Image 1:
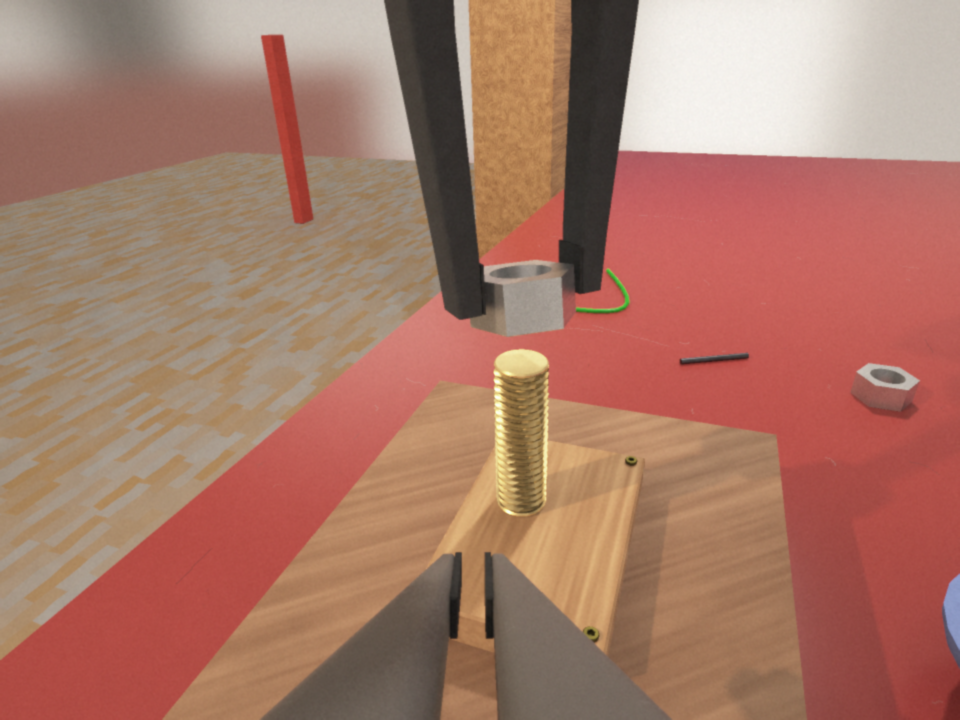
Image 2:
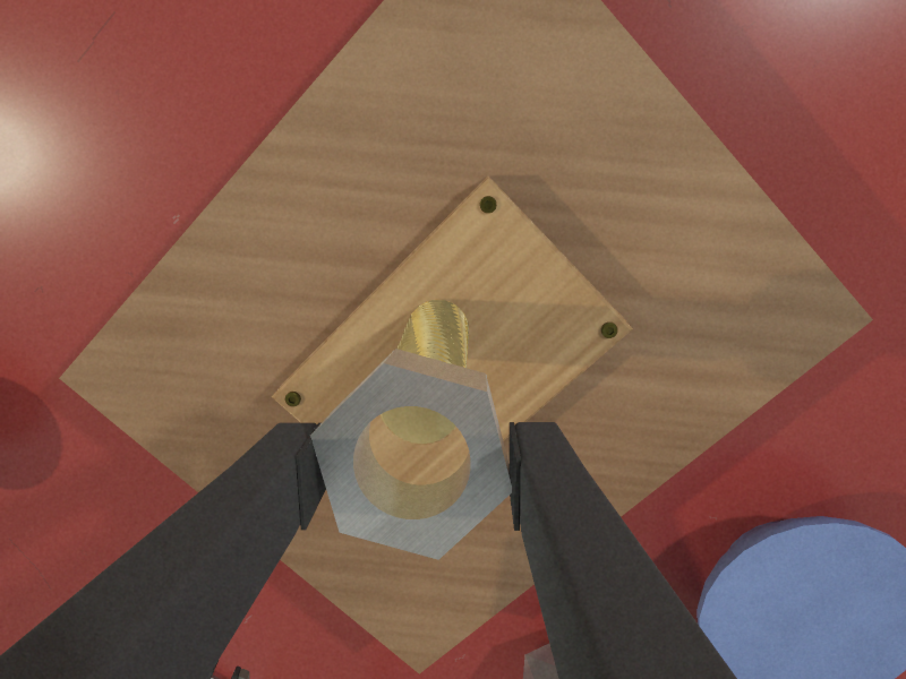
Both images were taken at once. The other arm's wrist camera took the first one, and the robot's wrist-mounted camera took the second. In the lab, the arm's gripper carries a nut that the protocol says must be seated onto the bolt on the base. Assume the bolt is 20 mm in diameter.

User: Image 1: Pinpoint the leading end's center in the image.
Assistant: (524, 320)
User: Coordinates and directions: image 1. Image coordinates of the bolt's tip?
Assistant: (521, 361)
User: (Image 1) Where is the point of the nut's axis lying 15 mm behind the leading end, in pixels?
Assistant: (520, 277)
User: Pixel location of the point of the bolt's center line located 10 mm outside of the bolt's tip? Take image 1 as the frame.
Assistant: (521, 336)
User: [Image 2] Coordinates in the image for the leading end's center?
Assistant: (420, 435)
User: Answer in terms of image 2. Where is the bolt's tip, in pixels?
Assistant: (420, 407)
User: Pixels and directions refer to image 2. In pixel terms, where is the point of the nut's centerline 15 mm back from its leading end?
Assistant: (412, 459)
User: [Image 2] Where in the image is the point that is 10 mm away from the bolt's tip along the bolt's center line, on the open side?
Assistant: (416, 426)
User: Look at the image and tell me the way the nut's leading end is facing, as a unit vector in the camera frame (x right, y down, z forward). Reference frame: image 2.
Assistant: [0.04, -0.14, 0.99]
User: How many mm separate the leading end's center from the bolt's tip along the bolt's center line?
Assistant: 15 mm
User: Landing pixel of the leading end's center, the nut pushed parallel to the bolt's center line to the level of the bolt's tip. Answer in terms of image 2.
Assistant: (426, 405)
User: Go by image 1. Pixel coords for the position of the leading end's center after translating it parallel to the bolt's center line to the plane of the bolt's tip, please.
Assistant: (523, 360)
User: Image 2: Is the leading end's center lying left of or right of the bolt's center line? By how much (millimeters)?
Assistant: right, 1 mm
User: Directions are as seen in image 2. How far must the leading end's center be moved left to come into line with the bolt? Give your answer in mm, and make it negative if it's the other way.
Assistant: 1
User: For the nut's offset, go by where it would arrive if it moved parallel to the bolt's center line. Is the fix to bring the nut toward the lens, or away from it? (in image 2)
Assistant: Away from the lens, 1 mm.
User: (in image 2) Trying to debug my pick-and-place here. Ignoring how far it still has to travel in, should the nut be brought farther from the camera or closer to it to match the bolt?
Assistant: Farther
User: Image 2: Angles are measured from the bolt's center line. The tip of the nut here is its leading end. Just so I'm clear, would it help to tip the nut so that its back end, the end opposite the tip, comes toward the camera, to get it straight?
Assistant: No
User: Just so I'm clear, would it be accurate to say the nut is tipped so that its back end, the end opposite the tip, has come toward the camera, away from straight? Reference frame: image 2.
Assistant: Yes
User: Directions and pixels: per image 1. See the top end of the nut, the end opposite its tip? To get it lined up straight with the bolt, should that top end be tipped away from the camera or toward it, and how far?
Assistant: Toward the camera, 8 degrees.
